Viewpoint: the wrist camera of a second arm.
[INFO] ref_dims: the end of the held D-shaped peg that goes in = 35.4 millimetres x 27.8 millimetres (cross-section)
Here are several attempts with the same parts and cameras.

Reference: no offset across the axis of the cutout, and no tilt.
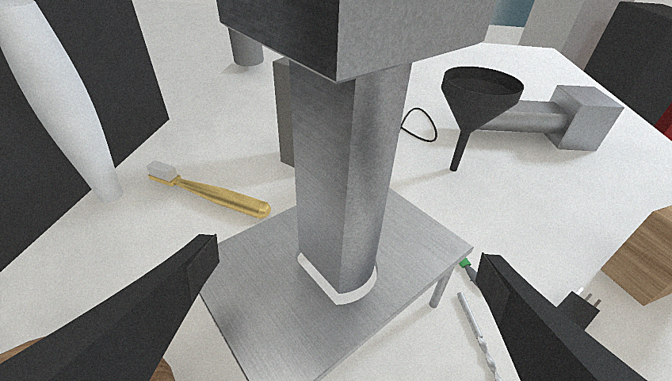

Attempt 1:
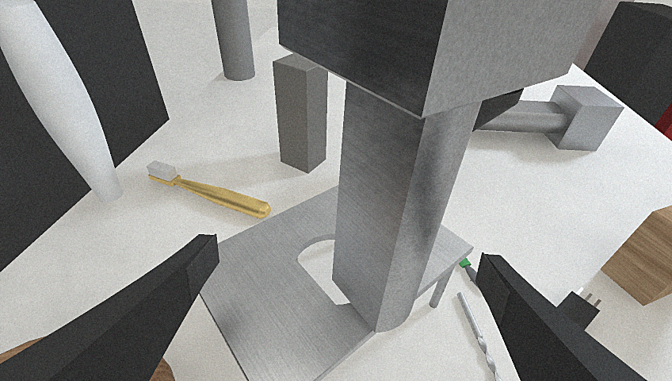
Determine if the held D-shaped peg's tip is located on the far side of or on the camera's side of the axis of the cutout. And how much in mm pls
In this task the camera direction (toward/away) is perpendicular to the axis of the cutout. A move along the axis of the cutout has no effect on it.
Camera's side, 13 mm

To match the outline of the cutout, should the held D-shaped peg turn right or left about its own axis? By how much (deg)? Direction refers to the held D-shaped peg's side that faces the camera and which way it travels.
Right, 4 deg

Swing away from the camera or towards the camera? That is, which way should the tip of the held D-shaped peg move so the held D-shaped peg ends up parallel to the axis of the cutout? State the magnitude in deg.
Away, 3 deg

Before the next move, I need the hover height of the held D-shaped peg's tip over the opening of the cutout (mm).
1 mm

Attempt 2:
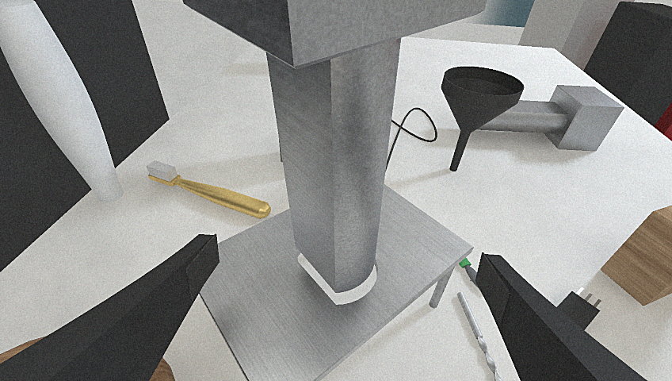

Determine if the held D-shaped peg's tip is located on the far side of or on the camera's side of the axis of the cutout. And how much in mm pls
Camera's side, 4 mm

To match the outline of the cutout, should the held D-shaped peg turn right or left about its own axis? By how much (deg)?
Right, 1 deg

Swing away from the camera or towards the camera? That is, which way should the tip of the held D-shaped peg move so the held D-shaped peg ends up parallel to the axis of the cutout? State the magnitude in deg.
Towards, 3 deg

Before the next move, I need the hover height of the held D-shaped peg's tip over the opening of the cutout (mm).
11 mm

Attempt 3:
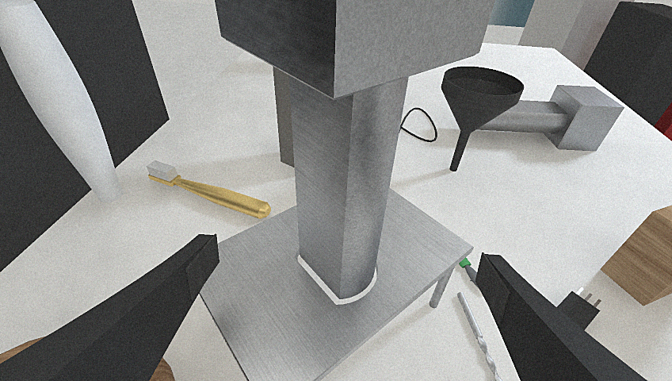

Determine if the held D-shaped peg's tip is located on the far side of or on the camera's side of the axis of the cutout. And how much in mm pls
Camera's side, 1 mm

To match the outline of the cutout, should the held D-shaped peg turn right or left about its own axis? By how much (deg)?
0 deg

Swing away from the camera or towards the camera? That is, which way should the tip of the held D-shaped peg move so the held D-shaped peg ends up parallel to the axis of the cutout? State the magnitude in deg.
0 deg

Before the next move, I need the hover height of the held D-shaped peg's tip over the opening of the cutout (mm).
0 mm

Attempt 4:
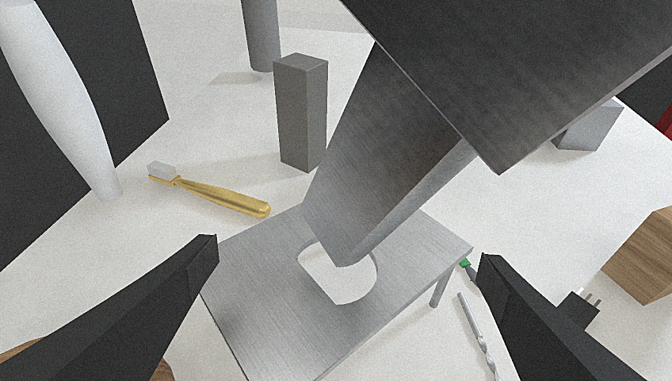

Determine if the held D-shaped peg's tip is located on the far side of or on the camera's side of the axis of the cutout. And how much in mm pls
Far side, 6 mm

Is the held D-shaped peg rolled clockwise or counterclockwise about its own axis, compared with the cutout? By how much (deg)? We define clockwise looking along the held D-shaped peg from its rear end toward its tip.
0 deg

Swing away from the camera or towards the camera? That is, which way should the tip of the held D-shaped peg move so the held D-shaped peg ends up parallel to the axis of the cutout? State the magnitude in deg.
Towards, 18 deg

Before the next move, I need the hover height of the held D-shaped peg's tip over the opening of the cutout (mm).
18 mm

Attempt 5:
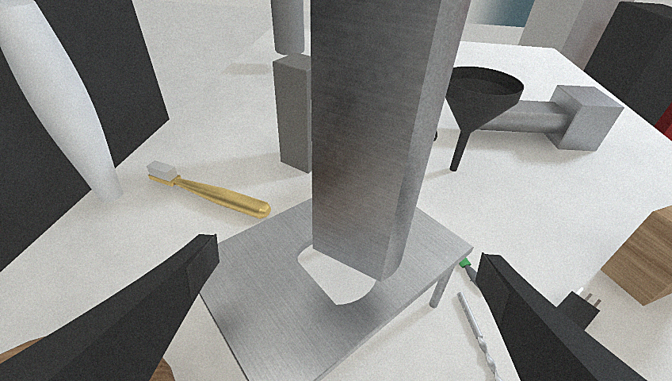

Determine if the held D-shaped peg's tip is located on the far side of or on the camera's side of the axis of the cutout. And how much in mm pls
Camera's side, 8 mm

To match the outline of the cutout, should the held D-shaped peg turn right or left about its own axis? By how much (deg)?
Left, 21 deg

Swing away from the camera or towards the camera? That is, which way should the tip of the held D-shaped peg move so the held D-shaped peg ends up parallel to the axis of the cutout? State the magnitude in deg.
0 deg

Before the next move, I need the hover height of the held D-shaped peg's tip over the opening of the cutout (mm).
23 mm

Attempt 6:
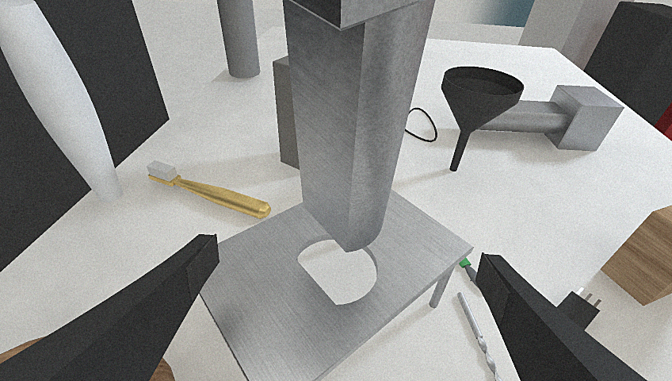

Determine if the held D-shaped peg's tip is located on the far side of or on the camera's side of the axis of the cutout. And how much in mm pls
Far side, 8 mm

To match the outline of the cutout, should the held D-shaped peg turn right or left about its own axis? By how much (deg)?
0 deg

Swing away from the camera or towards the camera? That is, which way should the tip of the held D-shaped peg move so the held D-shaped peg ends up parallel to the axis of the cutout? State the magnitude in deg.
Towards, 11 deg

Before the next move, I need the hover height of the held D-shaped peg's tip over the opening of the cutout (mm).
24 mm

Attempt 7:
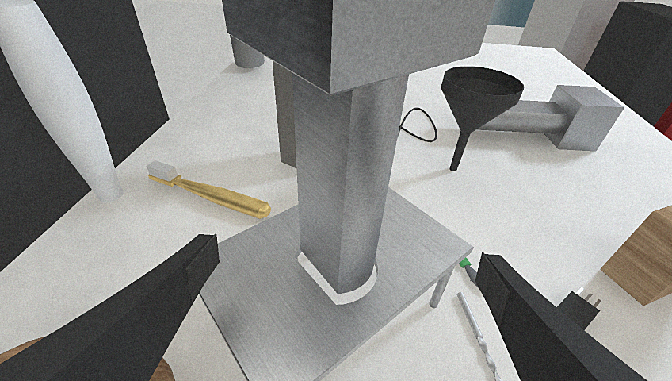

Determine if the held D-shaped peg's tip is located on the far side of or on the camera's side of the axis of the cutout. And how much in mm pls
Far side, 2 mm

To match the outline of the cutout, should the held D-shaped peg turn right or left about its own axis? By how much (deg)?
Right, 2 deg

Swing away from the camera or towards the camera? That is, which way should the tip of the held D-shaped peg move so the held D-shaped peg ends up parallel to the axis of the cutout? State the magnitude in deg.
0 deg

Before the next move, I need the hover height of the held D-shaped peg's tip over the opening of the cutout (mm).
0 mm
